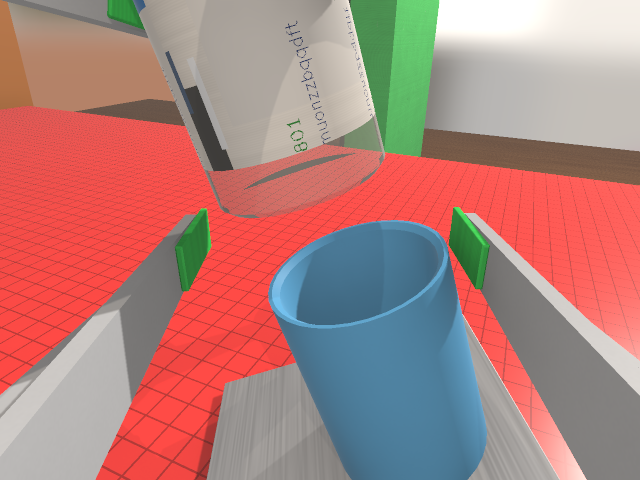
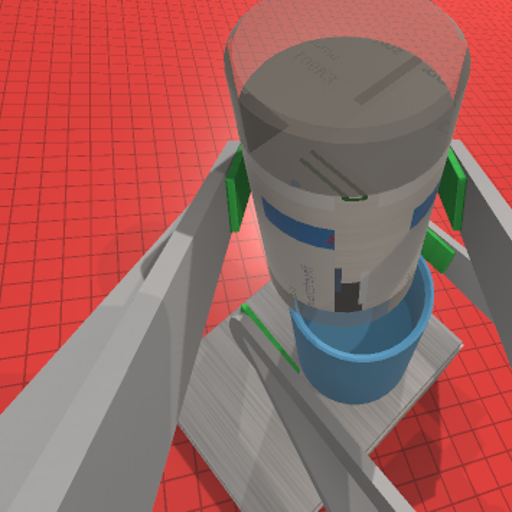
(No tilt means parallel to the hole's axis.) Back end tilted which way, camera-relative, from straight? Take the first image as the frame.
Away from the camera.
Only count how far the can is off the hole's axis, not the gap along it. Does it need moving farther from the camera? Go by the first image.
No.
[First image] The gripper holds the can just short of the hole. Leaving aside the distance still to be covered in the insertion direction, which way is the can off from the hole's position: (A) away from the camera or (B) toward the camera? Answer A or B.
A
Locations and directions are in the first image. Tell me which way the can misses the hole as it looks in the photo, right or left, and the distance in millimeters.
Left, 6.6 millimeters
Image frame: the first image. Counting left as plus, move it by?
-6.6 mm
